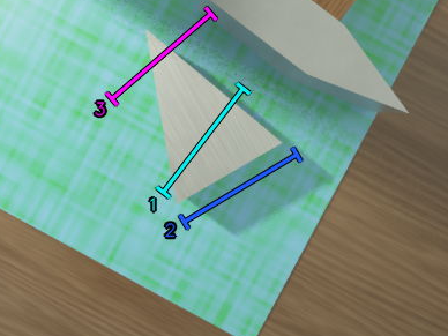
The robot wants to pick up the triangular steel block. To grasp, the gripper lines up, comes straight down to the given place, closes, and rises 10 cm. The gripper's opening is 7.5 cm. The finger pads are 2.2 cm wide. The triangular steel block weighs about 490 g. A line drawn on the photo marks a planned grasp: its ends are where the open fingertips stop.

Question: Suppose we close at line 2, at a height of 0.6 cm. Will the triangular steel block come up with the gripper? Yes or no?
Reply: No
